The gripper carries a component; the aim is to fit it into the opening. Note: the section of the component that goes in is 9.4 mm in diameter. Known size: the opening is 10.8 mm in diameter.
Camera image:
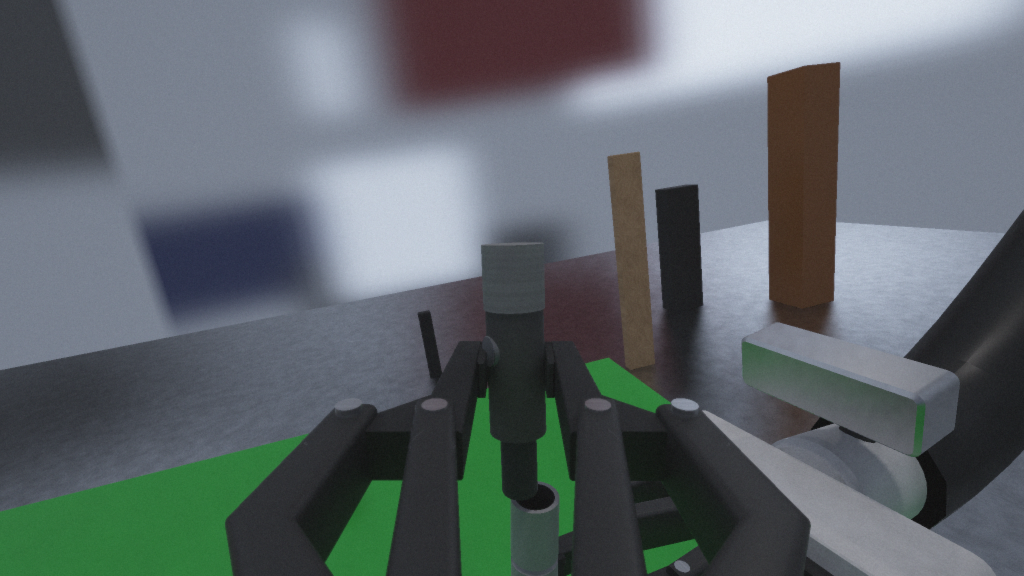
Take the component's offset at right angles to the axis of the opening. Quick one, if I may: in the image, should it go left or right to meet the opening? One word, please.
right
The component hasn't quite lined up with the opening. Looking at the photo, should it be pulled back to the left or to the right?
It should be pulled back to the right.
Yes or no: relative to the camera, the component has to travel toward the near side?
No
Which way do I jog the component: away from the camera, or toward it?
away
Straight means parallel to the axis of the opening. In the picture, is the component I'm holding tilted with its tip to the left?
No
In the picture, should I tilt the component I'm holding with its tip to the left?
Yes
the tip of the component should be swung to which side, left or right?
left
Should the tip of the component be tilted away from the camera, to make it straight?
Yes
